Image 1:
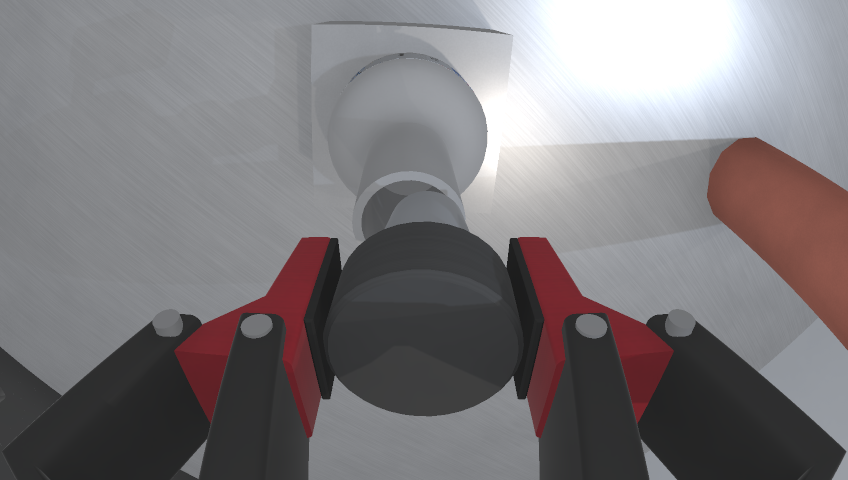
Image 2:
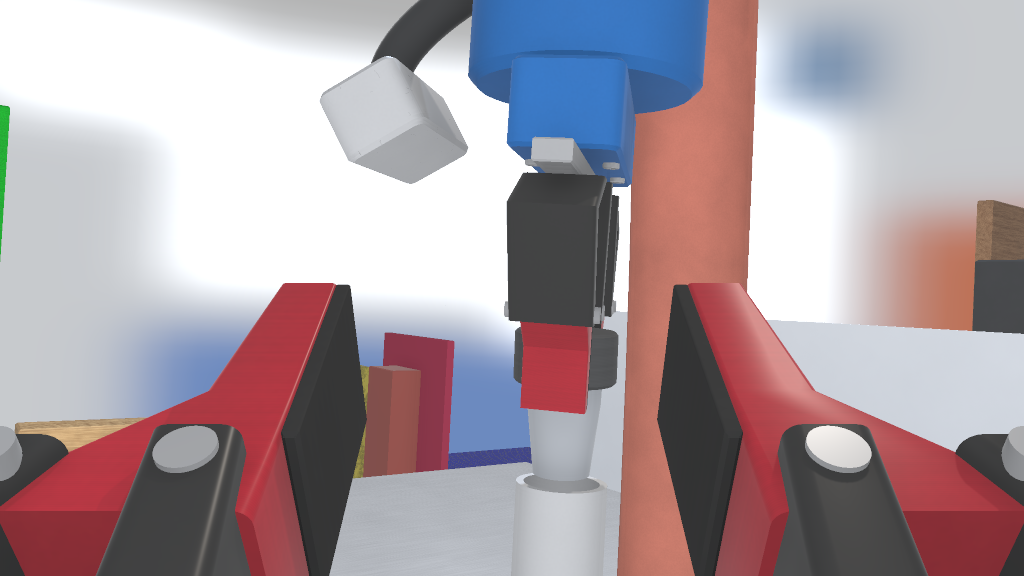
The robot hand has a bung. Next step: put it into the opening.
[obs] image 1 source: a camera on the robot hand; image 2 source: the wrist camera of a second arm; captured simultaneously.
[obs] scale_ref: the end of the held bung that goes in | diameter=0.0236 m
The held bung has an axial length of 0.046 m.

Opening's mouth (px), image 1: (409, 224)
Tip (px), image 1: (427, 224)
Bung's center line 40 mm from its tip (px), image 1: (423, 332)
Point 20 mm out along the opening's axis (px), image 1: (409, 268)
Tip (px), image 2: (560, 472)
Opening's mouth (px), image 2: (561, 482)
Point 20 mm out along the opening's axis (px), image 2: (564, 418)
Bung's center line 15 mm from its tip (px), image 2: (562, 426)
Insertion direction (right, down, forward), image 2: [-0.05, 1.00, -0.02]
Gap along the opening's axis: 1.9 mm
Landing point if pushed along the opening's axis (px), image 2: (560, 478)
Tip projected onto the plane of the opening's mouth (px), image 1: (426, 221)

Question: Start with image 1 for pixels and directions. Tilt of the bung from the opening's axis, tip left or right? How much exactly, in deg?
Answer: Right, 3°

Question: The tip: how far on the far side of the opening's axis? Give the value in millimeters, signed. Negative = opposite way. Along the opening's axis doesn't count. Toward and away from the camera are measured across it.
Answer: -0.6

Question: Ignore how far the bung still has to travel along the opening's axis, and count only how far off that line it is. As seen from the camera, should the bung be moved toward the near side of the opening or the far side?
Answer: far

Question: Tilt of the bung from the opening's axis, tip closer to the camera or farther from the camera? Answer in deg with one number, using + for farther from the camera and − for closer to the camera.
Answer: 0

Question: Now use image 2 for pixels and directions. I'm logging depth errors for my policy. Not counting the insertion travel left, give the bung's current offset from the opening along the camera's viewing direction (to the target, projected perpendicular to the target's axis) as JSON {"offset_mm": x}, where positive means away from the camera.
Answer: {"offset_mm": 4.6}

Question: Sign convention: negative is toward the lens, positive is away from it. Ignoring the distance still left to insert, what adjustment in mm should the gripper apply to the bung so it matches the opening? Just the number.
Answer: -4.6
